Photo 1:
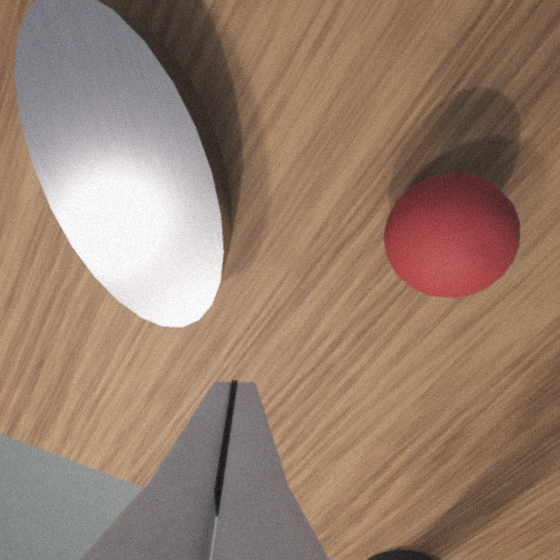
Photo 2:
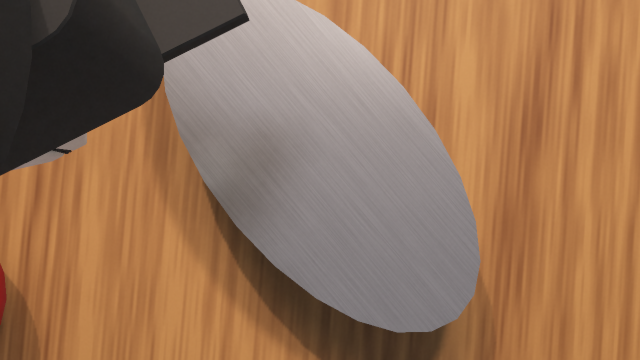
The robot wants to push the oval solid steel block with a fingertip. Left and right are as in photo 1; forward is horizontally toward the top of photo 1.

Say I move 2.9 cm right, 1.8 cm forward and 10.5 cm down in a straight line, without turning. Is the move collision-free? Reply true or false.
true
